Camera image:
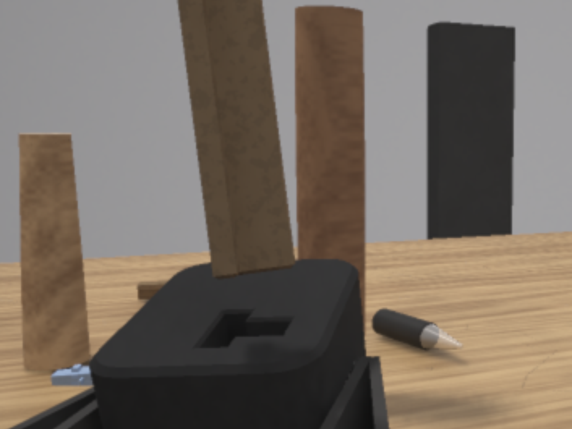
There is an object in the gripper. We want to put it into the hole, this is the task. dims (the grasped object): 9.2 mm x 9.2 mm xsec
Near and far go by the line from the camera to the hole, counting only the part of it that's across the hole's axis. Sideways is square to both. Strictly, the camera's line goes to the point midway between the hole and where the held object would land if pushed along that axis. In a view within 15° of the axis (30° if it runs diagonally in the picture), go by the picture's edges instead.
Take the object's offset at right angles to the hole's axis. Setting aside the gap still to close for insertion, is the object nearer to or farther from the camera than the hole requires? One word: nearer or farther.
nearer
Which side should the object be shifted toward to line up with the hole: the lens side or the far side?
the far side
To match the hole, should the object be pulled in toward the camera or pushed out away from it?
Pushed out
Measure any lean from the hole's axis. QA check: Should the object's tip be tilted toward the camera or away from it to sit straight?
The tip should be tilted 18° away from the camera.
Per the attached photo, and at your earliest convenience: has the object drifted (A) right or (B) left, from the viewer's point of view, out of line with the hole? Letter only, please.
A
